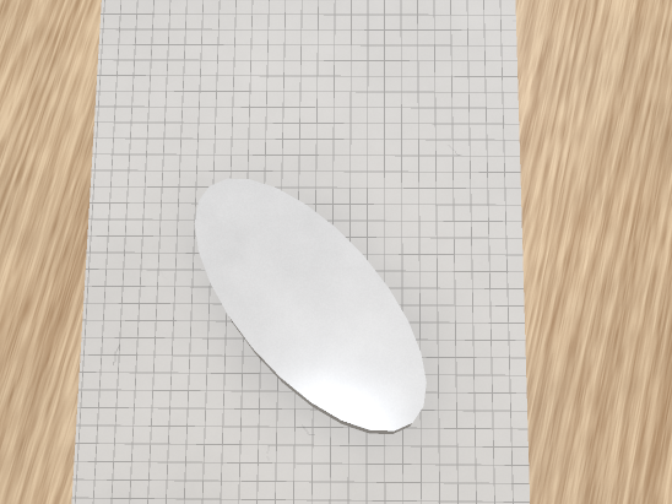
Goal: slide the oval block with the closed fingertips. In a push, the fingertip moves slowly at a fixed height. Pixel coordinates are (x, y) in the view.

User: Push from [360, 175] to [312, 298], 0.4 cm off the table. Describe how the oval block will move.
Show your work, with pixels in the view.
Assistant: In the view, it goes mostly down.
The center of mass is at [309, 305].
The push's line passes through the center of mass.
Pushing down, through the center of mass, slides it with almost no turn.
Answer: It slides along with almost no turn.
